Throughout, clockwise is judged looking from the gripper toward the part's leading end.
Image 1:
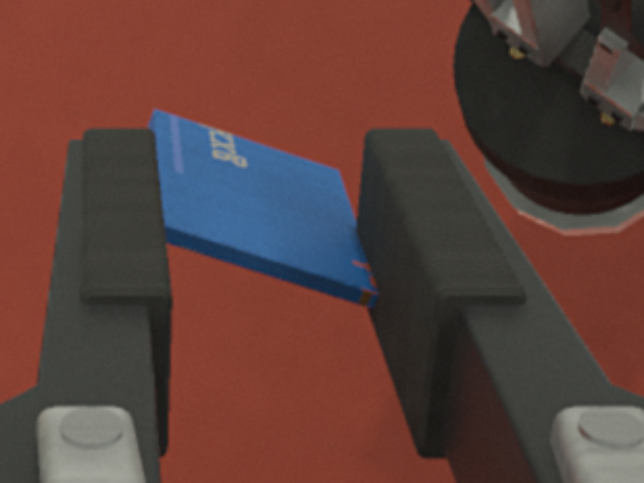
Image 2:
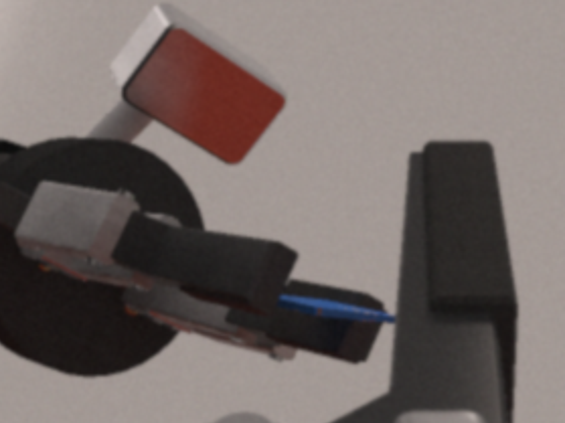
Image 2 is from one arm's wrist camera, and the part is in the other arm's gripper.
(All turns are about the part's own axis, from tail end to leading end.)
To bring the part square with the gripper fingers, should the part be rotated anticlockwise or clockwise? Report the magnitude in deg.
Anticlockwise, 19°

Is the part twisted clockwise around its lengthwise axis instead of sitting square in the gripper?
Yes
